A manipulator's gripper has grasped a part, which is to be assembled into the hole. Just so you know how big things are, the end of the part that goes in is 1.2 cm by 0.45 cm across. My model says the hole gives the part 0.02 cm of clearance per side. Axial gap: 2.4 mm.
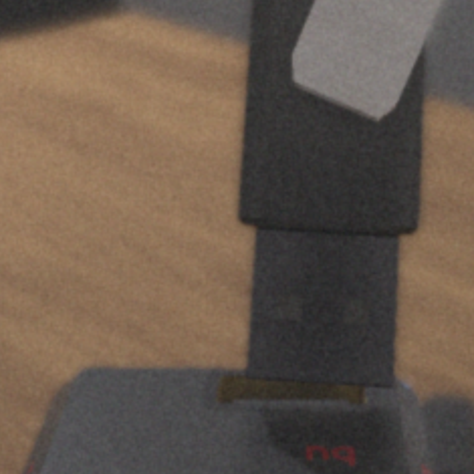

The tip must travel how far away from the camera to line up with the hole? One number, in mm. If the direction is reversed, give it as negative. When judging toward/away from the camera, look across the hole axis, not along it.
3.1
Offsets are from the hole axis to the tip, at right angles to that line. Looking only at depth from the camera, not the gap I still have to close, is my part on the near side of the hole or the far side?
It's on the near side.
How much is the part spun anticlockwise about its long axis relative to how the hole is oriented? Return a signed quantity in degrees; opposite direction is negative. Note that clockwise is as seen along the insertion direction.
-1.7
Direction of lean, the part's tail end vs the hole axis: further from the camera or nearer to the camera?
Further
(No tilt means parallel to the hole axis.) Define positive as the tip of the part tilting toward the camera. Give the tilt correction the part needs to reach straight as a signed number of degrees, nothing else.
-21.5
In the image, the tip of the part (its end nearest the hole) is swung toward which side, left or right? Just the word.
left
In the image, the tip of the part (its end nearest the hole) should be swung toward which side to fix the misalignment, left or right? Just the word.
right
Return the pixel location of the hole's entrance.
(291, 390)
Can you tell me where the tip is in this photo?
(319, 381)
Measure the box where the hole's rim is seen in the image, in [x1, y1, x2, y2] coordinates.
[215, 375, 366, 405]
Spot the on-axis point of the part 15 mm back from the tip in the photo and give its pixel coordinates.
(329, 194)
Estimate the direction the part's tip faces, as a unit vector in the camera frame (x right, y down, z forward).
[-0.06, 0.97, -0.22]
